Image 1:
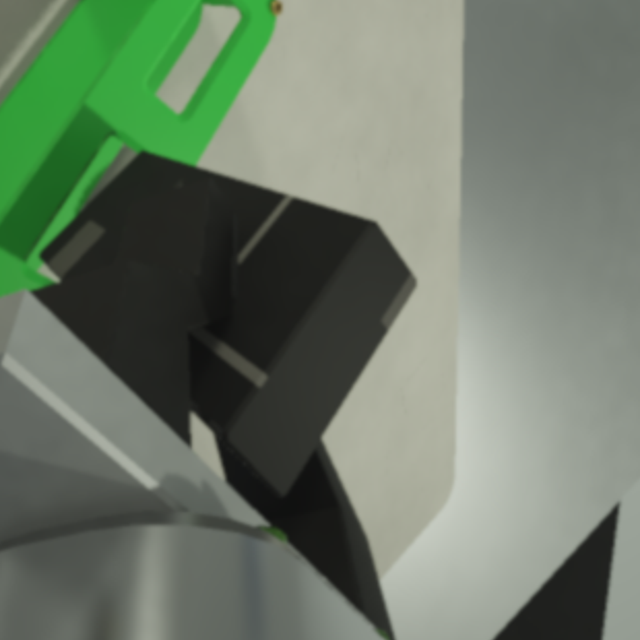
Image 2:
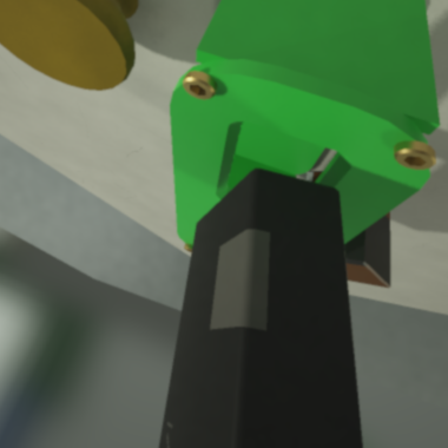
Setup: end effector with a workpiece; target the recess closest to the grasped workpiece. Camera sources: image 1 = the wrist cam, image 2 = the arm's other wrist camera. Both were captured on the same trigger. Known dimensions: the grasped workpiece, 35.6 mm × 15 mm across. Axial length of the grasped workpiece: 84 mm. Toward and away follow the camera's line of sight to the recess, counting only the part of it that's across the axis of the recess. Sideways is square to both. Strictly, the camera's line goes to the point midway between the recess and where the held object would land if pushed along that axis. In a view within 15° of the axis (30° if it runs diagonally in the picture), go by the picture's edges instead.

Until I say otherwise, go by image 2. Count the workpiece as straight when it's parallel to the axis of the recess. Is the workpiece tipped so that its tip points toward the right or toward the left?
Its tip points toward the left.
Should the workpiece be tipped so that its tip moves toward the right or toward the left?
Its tip should move toward the right.
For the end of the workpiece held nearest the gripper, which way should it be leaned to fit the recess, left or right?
left
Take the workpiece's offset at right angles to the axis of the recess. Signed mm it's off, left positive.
1.5 mm
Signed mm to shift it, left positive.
-1.5 mm
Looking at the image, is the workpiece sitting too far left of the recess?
Yes
